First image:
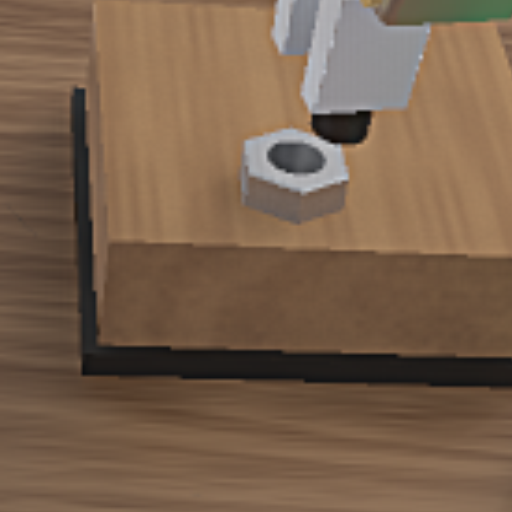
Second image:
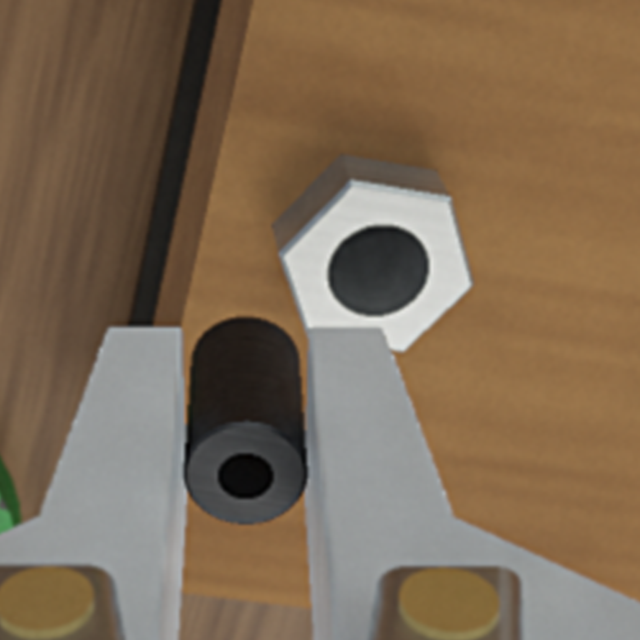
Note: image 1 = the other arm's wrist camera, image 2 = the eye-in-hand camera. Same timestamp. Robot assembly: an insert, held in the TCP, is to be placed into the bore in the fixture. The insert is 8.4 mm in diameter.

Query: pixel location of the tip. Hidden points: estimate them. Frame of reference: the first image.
(339, 127)

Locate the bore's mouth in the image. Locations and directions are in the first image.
(296, 157)

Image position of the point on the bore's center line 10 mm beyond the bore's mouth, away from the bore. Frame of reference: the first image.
(305, 102)

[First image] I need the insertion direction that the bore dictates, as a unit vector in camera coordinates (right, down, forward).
[-0.14, 0.82, 0.56]

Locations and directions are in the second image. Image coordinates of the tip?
(245, 364)

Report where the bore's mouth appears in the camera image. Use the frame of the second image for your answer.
(378, 271)

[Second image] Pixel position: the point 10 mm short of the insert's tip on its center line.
(245, 436)

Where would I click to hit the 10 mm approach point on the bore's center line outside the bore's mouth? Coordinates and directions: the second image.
(400, 327)

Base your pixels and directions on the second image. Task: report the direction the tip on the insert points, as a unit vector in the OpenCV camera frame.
[0.03, -0.48, 0.87]

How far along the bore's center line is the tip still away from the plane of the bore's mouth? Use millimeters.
14 mm

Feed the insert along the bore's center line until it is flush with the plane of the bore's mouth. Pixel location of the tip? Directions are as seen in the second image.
(231, 281)

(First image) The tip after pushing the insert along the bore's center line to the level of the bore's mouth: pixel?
(326, 205)

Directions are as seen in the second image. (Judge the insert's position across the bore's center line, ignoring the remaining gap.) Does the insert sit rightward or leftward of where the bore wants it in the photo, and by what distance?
Leftward, 12 mm

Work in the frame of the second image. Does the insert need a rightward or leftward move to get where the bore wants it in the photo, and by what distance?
Rightward, 12 mm

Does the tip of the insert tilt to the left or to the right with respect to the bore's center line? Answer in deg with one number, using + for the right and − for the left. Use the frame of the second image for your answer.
5

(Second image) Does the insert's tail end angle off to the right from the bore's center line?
No

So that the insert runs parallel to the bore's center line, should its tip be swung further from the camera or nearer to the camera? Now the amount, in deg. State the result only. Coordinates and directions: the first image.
4 degrees nearer

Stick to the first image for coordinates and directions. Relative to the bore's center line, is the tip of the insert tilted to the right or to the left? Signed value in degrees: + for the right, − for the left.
-2
